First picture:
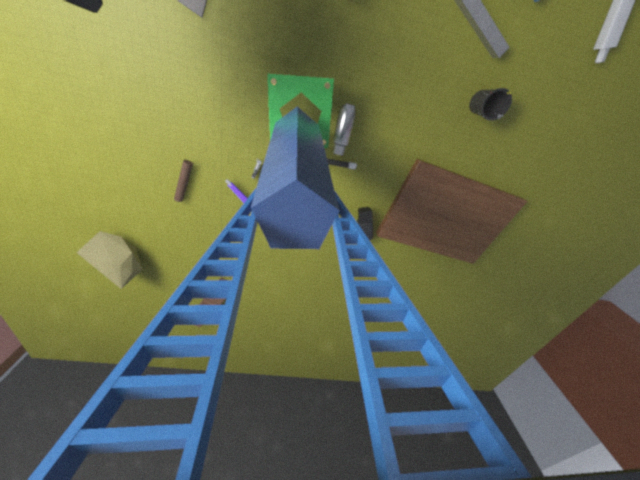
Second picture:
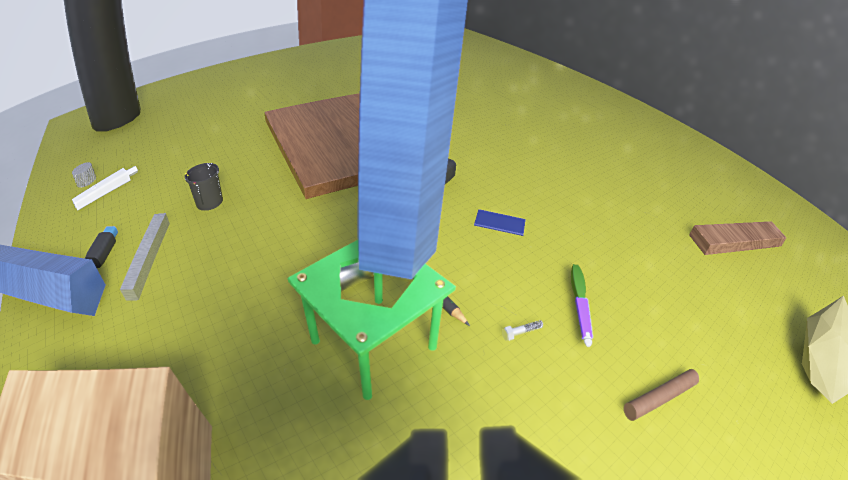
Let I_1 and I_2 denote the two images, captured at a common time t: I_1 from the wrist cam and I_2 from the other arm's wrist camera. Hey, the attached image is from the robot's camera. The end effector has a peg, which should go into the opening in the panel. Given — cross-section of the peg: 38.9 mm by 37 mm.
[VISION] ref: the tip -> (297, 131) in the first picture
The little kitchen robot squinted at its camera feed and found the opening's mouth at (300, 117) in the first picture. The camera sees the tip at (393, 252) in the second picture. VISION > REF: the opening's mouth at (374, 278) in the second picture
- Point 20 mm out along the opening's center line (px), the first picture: (300, 121)
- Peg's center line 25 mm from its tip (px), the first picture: (297, 139)
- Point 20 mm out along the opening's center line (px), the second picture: (373, 247)
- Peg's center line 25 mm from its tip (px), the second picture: (396, 207)
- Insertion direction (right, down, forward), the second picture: [-0.06, 0.76, 0.65]
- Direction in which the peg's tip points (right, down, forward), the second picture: [-0.09, 0.80, 0.59]
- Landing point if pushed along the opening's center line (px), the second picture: (393, 272)
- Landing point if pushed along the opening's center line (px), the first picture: (297, 128)

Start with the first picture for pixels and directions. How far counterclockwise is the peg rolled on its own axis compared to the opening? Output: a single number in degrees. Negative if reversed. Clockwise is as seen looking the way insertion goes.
0

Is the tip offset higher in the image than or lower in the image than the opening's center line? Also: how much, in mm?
9.4 mm lower

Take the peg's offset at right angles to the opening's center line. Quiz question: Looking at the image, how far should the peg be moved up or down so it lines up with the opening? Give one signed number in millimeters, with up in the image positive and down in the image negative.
+9.4 mm

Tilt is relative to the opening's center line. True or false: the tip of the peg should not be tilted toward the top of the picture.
True

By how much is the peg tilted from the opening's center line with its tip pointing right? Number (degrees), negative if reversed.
-2

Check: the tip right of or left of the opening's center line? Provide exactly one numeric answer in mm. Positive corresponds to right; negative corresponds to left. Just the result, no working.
-3.3

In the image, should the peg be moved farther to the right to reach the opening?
Yes

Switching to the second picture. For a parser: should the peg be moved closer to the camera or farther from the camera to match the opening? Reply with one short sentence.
It should be moved closer to the camera.

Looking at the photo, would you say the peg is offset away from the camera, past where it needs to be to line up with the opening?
Yes
